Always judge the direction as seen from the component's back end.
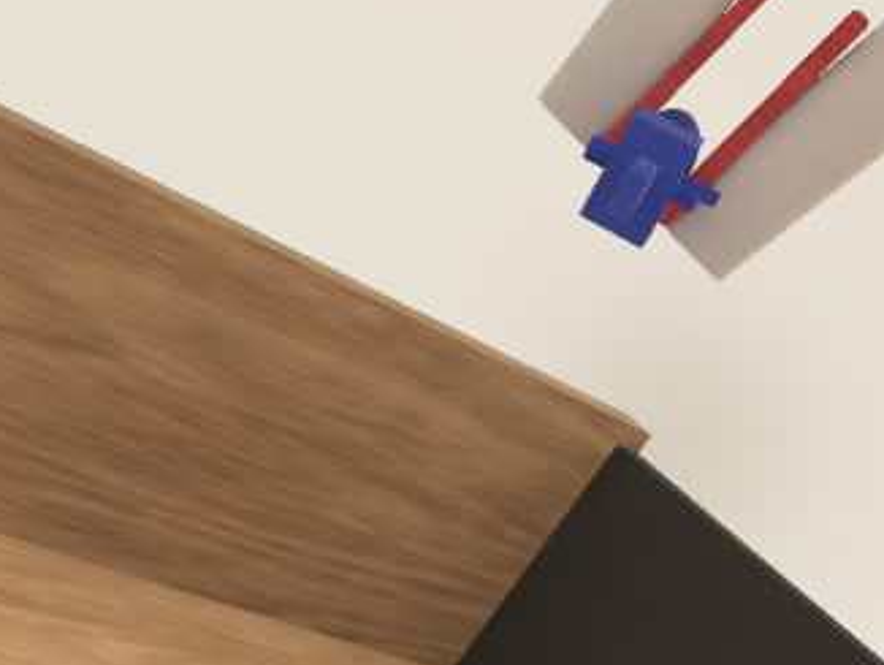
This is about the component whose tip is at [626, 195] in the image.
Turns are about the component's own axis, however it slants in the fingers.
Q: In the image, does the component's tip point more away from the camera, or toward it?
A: toward
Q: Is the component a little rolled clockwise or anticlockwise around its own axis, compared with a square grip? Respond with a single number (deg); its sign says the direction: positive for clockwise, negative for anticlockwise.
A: 16.1
